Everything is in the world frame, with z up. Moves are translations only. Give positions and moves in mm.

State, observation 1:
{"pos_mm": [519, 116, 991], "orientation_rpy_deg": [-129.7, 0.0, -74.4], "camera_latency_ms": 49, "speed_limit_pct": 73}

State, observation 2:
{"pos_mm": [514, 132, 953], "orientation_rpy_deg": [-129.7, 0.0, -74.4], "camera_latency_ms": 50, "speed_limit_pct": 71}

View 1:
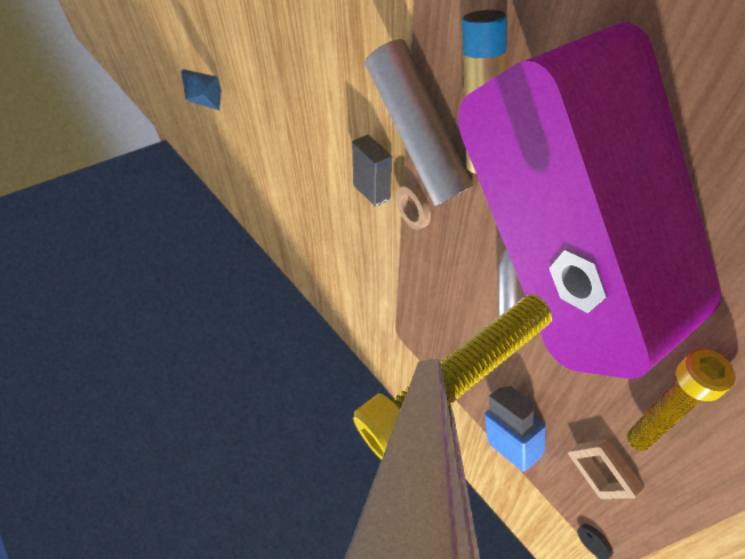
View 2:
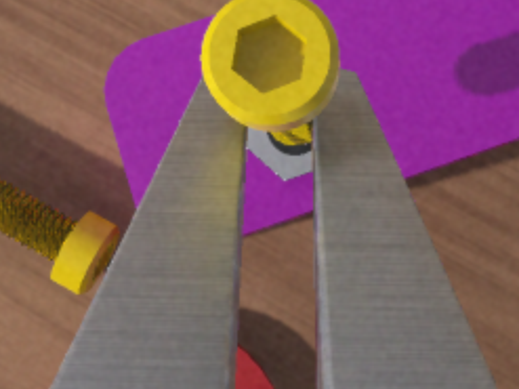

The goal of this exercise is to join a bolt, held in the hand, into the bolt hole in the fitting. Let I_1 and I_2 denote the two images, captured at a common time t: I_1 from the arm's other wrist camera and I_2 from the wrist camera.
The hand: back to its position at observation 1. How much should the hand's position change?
[5, -16, 38]

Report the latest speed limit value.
71%

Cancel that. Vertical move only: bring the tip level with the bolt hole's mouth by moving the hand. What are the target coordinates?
[514, 132, 937]

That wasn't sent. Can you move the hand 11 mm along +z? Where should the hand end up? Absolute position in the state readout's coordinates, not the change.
[514, 132, 964]
